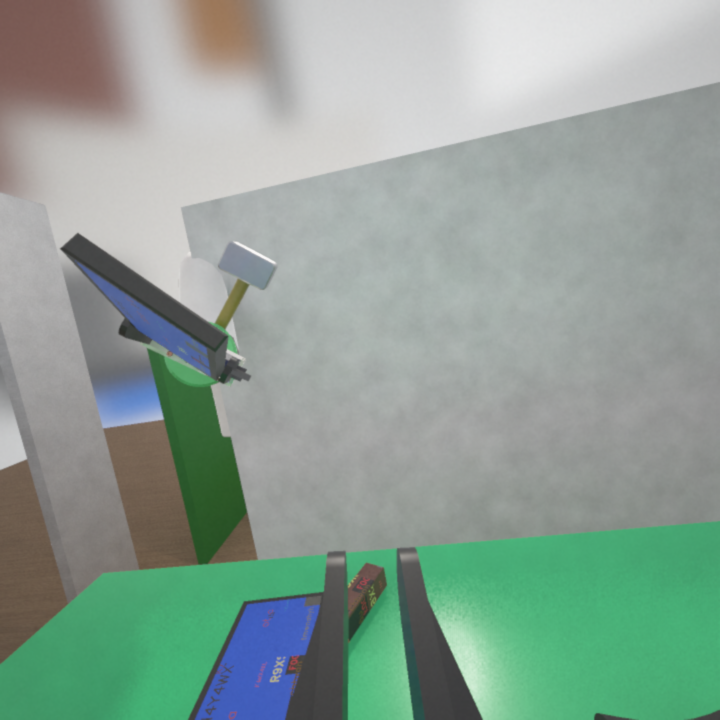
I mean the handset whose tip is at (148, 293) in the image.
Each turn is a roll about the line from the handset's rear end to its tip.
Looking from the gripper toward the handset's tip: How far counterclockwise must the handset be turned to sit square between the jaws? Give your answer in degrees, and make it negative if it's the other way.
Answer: -8
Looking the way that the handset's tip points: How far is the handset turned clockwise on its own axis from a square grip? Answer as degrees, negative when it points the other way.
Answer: -8
